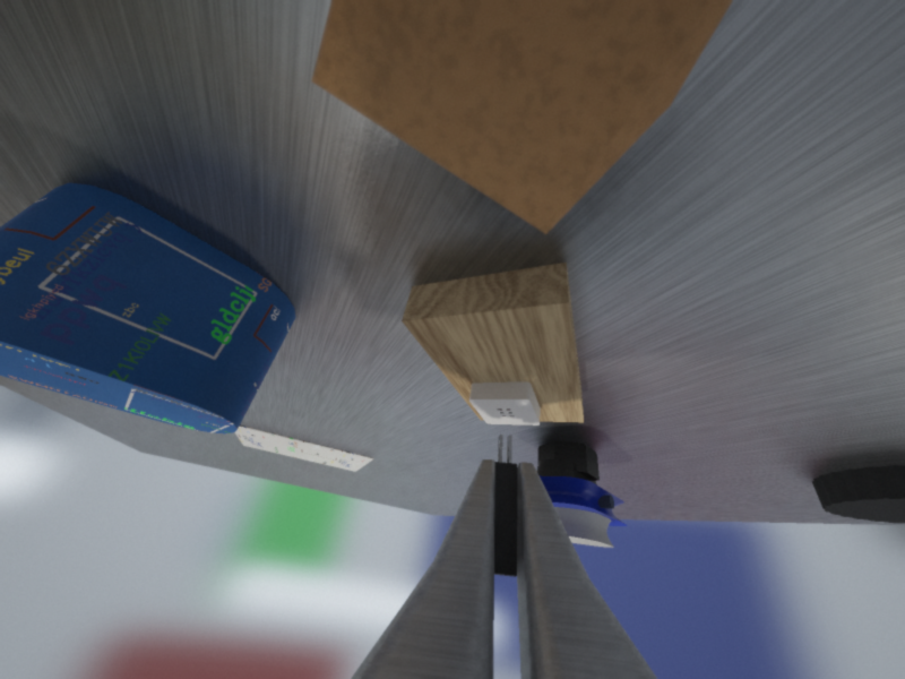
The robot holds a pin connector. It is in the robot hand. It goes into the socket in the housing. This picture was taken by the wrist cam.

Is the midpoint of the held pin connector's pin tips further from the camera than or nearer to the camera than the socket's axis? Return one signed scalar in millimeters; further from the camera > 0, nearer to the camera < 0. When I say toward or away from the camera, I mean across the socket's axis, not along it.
1.2
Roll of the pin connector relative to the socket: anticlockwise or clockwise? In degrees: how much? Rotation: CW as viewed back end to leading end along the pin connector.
19 deg clockwise
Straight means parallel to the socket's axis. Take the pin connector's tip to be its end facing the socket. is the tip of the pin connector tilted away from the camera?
no
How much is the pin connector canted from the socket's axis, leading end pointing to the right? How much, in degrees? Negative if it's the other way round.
-3
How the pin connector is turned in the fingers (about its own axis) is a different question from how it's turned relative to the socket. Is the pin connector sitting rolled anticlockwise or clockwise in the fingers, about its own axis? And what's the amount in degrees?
0 deg
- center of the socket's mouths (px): [505, 412]
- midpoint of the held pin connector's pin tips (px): [505, 435]
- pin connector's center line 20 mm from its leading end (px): [503, 514]
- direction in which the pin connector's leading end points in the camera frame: [0.08, -0.92, 0.37]
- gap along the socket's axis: 6.3 mm
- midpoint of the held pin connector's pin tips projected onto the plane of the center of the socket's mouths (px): [506, 414]
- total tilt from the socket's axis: 11 deg
